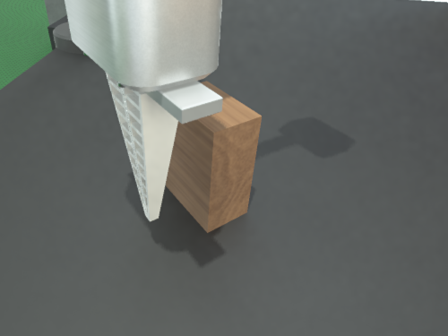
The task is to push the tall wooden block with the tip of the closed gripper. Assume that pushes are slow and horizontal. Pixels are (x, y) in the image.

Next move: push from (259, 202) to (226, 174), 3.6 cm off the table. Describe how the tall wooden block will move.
It slides along with almost no turn.
